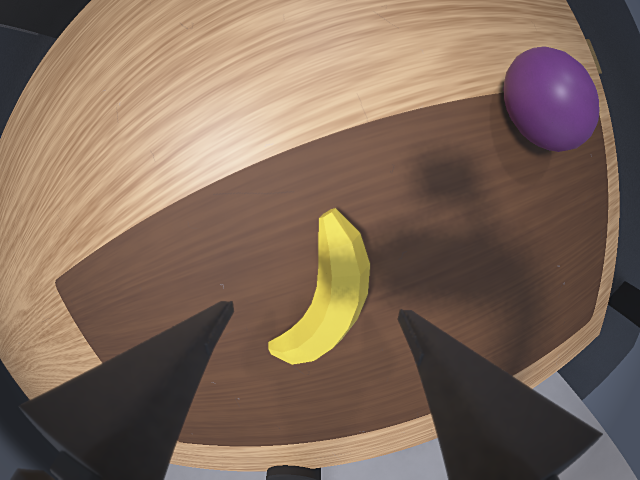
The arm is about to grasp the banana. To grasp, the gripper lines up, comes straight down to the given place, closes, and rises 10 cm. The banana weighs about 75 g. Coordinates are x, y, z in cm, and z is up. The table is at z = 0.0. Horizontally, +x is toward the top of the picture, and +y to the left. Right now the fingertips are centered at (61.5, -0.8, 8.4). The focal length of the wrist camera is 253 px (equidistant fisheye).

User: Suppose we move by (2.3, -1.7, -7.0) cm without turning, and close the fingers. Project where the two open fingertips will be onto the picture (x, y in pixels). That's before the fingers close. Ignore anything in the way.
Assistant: (295, 210) and (398, 216)

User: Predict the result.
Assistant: The fingers miss it, and close on air.

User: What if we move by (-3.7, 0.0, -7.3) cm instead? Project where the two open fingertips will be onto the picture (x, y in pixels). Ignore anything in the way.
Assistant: (273, 296) and (364, 300)

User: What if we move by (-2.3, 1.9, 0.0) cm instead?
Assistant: (204, 346) and (346, 360)
